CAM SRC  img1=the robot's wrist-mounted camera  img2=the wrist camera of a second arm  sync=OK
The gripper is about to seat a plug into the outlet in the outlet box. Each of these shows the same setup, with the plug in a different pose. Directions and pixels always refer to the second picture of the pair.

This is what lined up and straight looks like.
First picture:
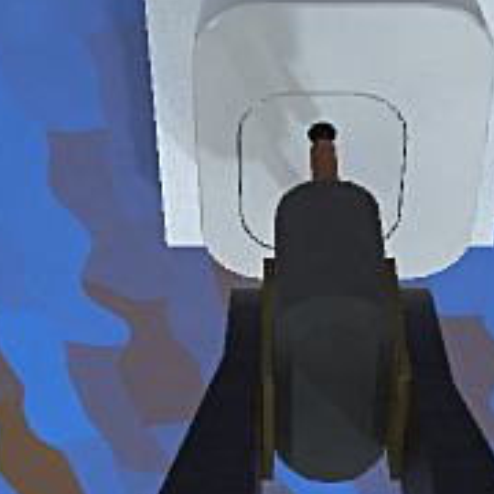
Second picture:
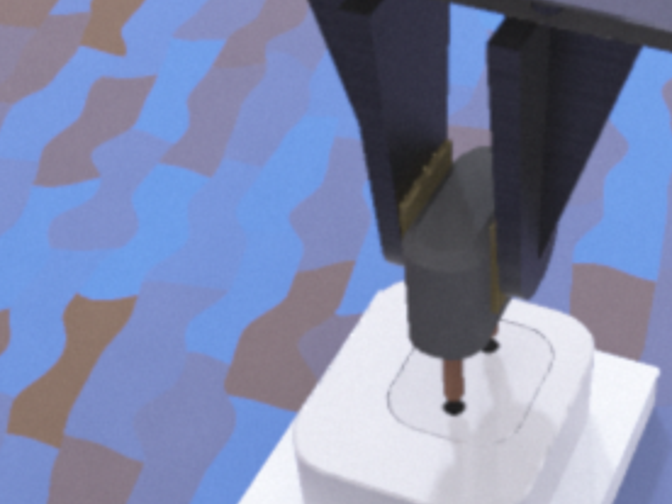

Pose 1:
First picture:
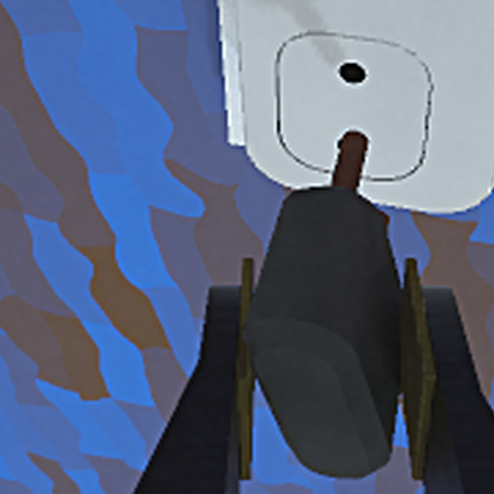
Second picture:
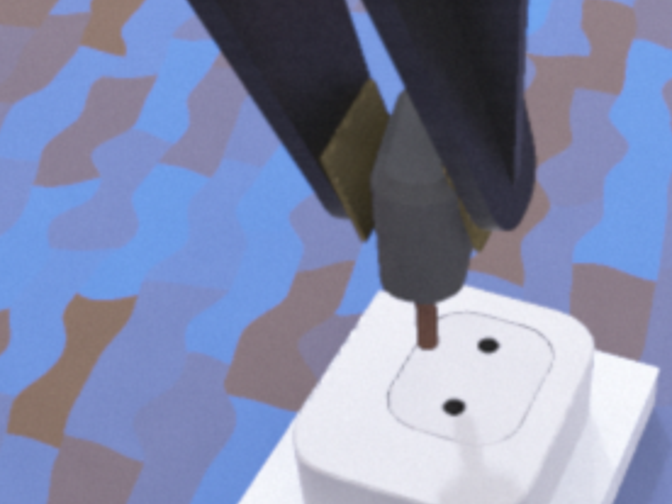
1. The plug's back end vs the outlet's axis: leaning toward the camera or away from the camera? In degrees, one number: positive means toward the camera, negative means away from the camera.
0
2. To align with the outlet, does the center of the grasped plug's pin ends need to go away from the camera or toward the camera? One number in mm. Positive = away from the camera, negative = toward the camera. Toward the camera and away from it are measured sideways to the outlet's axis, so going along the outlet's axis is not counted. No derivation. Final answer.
+0.2
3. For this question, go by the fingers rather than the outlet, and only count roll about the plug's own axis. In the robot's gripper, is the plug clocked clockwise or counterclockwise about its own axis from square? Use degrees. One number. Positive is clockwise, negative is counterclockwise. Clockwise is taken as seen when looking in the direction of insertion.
-15
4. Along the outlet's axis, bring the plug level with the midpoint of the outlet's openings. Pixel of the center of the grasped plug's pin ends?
x=438, y=377
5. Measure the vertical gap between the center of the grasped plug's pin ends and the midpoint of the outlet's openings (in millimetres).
18.9 mm

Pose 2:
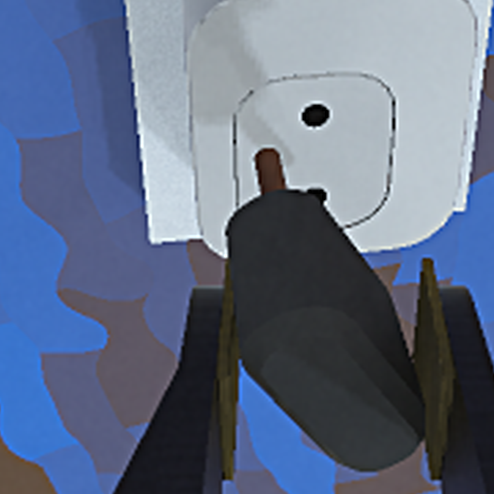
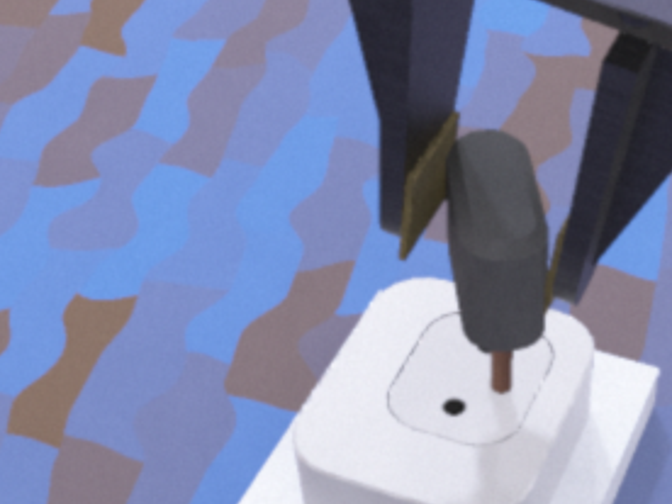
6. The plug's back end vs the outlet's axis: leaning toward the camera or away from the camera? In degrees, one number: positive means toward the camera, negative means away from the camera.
0
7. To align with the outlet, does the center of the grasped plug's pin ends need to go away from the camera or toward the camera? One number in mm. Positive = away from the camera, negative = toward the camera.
+2.0
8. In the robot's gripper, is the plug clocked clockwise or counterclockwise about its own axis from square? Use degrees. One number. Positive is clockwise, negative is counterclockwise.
-29
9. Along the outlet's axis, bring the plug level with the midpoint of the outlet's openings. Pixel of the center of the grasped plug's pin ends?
x=494, y=382
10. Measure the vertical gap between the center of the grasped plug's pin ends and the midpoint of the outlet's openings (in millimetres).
8.5 mm

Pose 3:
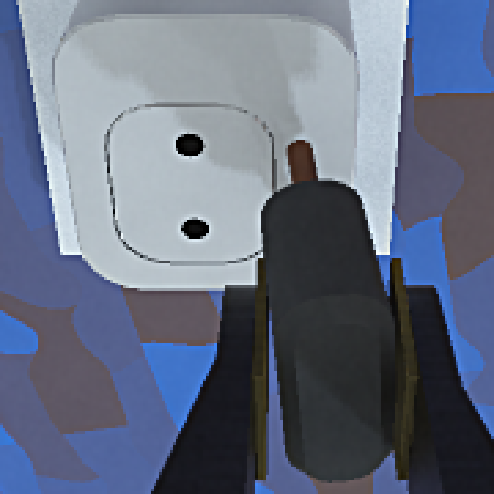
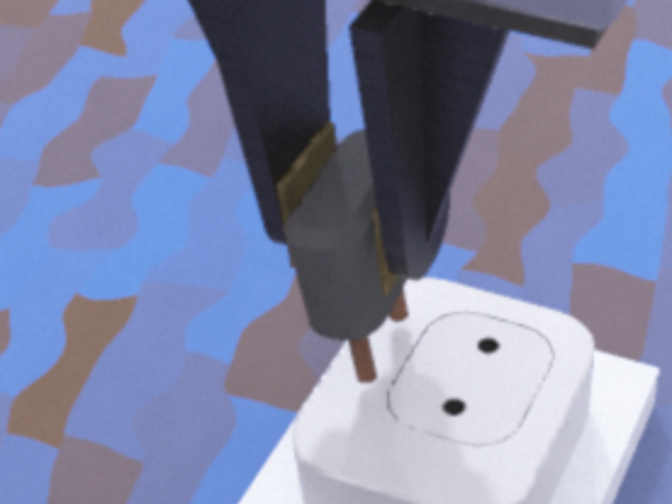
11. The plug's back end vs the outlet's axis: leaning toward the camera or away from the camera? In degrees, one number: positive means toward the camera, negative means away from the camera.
-2
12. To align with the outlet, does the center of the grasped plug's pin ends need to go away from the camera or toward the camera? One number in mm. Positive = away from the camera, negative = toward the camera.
-7.2
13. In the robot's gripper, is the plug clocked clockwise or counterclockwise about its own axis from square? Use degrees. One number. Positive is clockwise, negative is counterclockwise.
-4
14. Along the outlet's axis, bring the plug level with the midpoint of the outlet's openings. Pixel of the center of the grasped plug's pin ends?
x=384, y=354
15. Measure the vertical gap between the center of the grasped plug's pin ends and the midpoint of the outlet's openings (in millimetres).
2.3 mm

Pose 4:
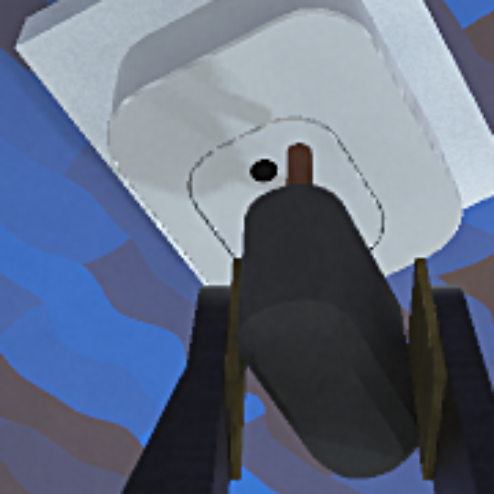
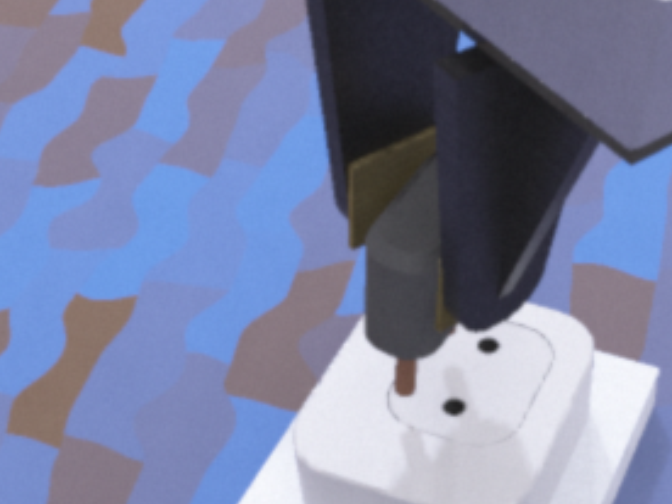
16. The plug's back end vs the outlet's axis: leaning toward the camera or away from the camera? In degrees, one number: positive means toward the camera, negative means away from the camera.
+2
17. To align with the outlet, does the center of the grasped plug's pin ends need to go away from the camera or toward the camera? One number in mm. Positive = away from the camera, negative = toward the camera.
+0.6
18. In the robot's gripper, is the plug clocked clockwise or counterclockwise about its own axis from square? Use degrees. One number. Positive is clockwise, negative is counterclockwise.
-25
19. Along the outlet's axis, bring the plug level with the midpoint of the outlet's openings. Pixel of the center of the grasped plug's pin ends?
x=426, y=379
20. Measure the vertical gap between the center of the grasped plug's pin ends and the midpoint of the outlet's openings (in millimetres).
5.8 mm
